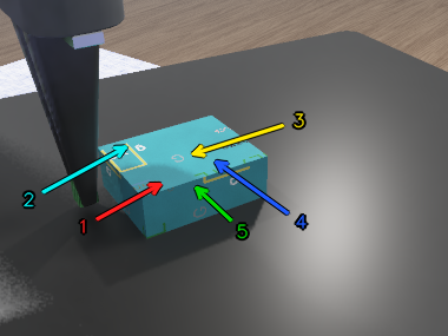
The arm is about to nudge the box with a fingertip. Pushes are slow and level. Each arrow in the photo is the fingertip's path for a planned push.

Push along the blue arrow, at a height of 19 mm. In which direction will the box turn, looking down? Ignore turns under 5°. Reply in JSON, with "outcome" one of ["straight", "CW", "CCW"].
{"outcome": "CCW"}
